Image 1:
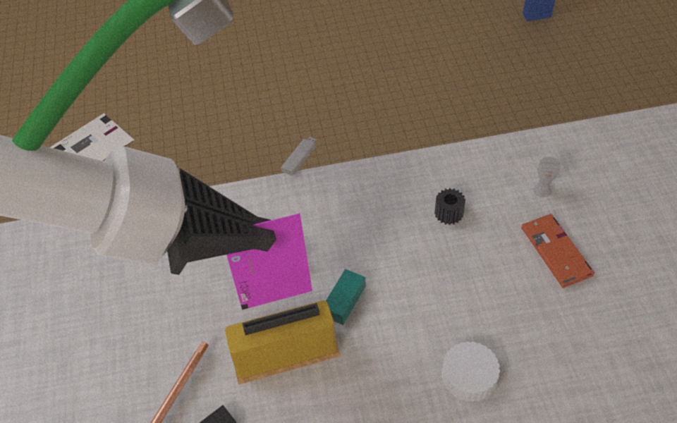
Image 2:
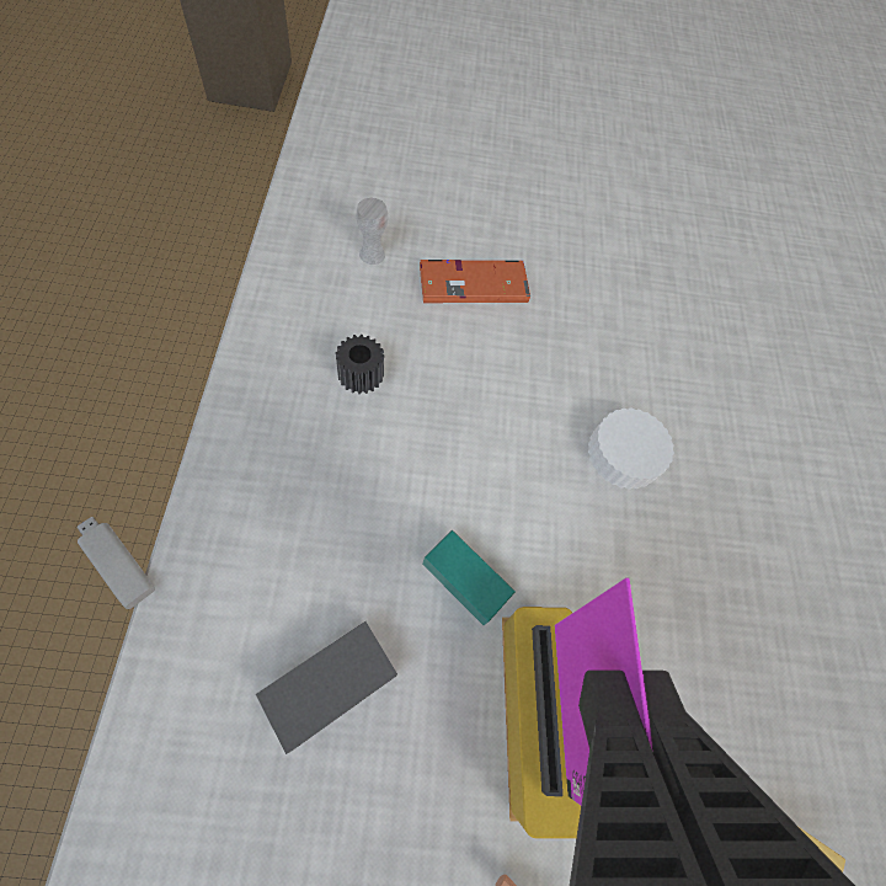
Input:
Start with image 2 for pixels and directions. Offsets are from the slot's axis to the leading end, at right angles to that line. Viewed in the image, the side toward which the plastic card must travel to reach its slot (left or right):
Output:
Left
